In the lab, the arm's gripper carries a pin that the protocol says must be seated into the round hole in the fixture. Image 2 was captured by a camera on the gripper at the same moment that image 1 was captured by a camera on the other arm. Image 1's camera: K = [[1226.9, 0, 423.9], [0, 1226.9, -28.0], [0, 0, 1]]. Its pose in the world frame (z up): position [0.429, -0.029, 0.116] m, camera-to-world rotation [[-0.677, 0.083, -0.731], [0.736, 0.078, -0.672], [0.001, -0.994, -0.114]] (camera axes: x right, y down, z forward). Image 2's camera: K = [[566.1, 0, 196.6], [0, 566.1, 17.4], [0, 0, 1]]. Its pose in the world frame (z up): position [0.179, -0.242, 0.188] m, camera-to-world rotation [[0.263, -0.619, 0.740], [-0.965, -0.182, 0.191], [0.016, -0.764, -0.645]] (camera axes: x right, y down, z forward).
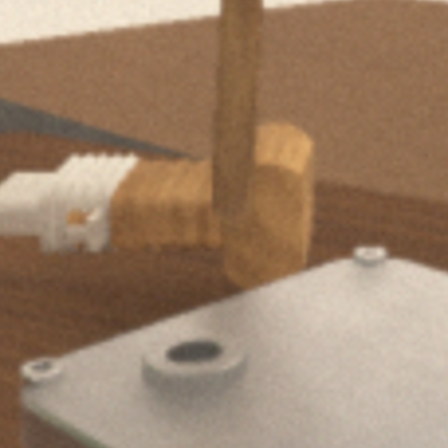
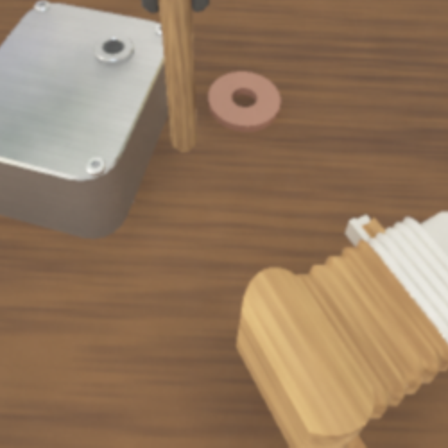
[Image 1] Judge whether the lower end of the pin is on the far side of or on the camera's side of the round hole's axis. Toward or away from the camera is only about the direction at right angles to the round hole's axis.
far side
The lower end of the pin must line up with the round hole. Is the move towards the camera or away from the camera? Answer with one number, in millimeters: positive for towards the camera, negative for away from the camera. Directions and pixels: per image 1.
54.6
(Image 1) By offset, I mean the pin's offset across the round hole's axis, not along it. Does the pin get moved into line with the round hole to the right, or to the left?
left
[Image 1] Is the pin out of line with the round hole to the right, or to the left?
right
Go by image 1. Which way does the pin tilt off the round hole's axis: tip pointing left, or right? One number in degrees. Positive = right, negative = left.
-3
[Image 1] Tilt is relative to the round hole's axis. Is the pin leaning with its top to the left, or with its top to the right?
Top to the right
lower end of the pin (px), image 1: (231, 229)
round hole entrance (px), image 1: (194, 350)
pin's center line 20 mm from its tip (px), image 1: (235, 127)
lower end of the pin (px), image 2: (184, 148)
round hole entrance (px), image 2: (113, 46)
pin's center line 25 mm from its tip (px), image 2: (181, 98)
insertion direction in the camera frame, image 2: [-0.02, 0.76, 0.64]
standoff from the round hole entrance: 0.3 mm
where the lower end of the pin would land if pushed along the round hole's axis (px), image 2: (184, 148)
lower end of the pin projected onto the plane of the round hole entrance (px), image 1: (231, 231)
